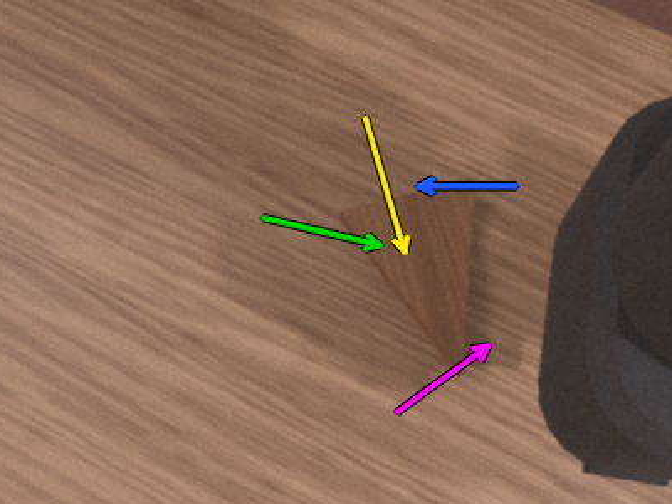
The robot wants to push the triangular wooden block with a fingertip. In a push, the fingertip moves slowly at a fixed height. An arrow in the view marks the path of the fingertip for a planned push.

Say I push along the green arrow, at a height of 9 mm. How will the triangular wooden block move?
It slides, and turns clockwise by about 10° (seen from above).
